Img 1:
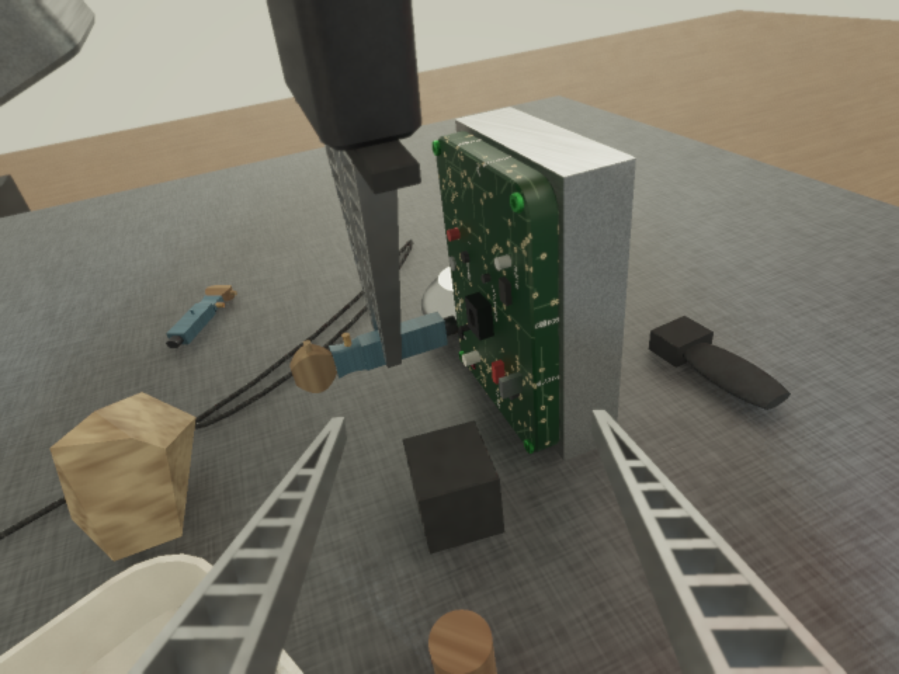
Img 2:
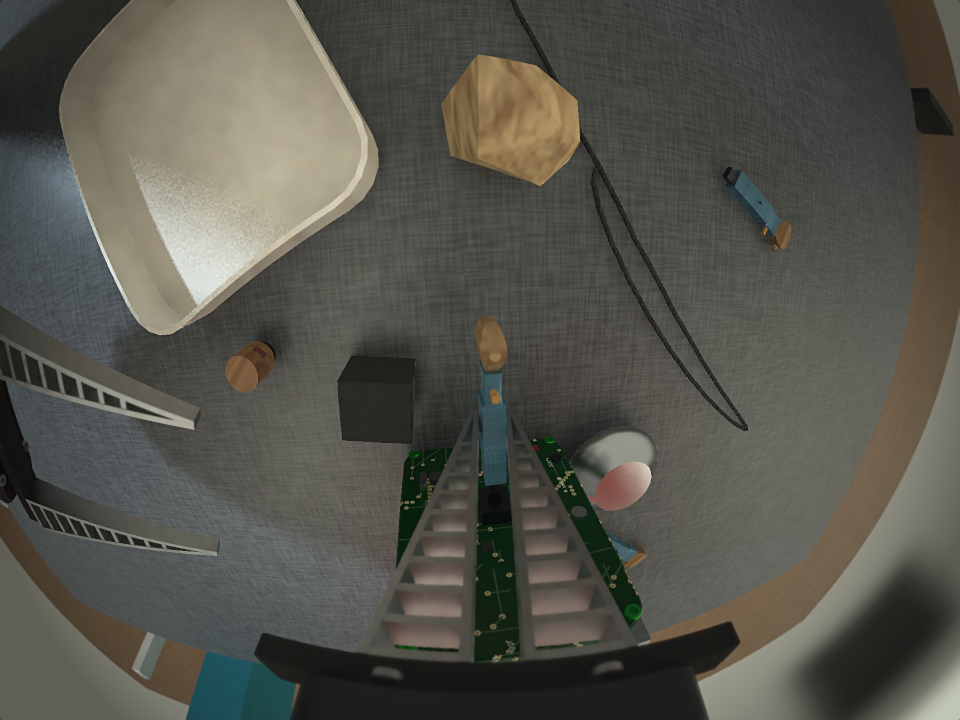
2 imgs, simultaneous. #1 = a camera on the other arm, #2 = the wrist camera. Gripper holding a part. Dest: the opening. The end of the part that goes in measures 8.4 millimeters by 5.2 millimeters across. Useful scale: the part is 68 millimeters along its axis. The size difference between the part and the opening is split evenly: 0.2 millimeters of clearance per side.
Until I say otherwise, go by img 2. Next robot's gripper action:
It's lined up and straight, so guide it straight in.
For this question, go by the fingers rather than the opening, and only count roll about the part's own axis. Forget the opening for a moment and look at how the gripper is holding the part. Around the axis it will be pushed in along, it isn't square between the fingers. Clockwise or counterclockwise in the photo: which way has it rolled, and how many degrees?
counterclockwise, 7 degrees
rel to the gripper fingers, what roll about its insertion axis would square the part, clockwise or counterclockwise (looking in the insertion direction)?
clockwise
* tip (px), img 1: [455, 323]
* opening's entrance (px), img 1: [472, 318]
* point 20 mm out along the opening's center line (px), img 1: [427, 332]
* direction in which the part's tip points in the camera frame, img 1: [0.92, -0.30, 0.24]
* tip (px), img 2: [494, 485]
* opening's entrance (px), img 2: [494, 499]
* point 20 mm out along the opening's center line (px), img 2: [493, 461]
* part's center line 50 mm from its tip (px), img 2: [490, 370]
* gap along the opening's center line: 7.6 mm
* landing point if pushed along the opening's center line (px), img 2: [494, 499]
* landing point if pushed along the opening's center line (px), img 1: [472, 318]
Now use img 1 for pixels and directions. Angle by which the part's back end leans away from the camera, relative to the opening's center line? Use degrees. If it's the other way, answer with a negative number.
0
